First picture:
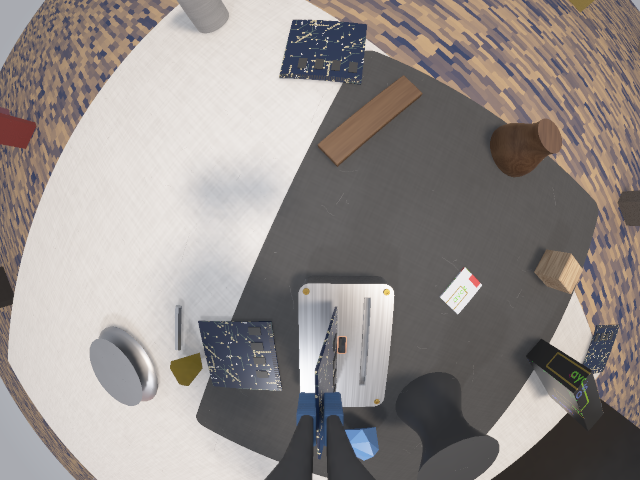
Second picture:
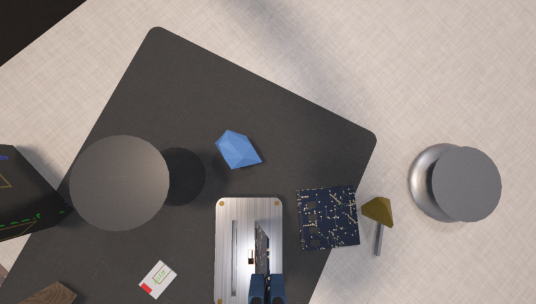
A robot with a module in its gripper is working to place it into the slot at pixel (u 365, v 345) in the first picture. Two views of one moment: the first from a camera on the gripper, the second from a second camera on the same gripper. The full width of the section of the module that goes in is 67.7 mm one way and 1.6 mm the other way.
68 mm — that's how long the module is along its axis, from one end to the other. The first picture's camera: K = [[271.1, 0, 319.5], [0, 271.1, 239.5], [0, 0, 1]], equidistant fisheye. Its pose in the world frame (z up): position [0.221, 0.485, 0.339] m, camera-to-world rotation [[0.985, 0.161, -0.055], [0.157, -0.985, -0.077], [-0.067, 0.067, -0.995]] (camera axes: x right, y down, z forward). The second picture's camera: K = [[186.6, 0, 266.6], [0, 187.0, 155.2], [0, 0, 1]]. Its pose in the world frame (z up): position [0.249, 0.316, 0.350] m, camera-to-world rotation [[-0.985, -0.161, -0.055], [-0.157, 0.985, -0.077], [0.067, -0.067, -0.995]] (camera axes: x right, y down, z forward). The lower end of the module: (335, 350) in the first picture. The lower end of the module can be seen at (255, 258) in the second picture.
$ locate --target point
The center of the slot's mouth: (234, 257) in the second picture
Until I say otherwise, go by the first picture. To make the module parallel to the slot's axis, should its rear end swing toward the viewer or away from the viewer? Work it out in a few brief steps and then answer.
Leading end at (335, 350)
50 mm back along its center line: (323, 399)
If it were straight, that would be at (334, 392)
The difference has a component of 7.2 px away from the viewer
At about 1.45 px/mm, that's 7.2 / 1.45 = 5.0 mm
Its rear end leans asin(5.0 / 50) = 6° that way, so its leading end points toward the viewer
So: toward
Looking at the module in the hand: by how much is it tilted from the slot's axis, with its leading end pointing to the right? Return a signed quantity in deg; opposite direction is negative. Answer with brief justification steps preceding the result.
Leading end at (335, 350)
50 mm back along its center line: (323, 399)
If it were straight, that would be at (334, 392)
The difference has a component of 11.6 px to the left
At about 1.9 px/mm, that's 11.6 / 1.9 = 6.1 mm
Its rear end leans asin(6.1 / 50) = 7° that way, so its leading end points to the right
So: +7
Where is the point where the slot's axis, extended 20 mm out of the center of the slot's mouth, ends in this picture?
(367, 358)
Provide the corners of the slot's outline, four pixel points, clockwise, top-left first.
(364, 298), (370, 298), (364, 385), (359, 385)
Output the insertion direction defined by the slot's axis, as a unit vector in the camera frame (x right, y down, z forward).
[0.07, -0.07, 1.00]
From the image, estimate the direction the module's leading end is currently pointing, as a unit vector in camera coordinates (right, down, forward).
[0.18, -0.18, 0.97]
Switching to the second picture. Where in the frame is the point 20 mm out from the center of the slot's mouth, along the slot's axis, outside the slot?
(231, 268)
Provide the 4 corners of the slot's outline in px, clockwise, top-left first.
(232, 220), (236, 220), (235, 295), (231, 295)
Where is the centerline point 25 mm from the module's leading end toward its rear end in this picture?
(259, 269)
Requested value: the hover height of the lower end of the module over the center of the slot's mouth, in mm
5.9
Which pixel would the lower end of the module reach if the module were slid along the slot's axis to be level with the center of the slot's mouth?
(255, 255)
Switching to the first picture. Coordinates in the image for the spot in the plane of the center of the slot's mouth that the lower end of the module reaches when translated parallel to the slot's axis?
(336, 346)
